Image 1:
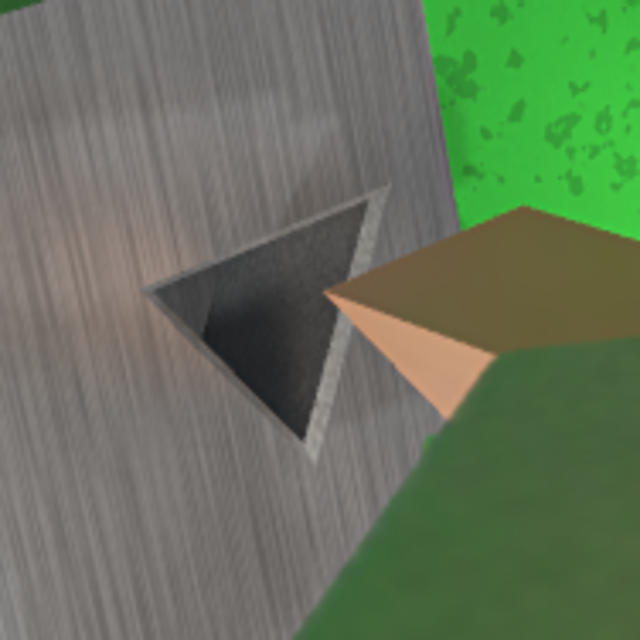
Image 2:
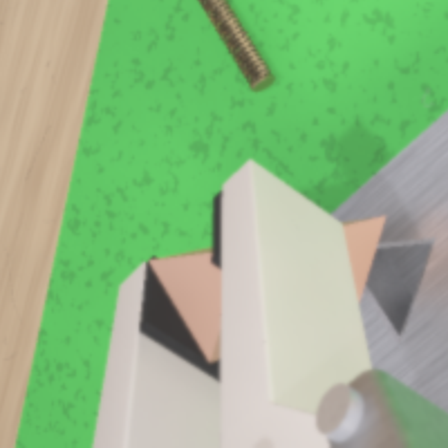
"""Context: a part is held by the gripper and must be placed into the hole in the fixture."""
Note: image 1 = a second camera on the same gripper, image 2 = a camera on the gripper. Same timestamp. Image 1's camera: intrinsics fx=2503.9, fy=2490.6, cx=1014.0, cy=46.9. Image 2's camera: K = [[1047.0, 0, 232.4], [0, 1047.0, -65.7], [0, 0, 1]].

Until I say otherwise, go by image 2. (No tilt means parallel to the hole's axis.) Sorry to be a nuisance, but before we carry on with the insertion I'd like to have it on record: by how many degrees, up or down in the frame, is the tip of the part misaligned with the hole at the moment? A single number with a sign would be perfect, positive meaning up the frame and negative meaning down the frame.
+3°
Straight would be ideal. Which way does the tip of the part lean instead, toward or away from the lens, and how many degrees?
Away from the lens, 2°
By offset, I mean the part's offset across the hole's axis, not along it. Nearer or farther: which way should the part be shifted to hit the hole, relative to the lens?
Nearer
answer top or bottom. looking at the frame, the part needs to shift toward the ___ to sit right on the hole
bottom
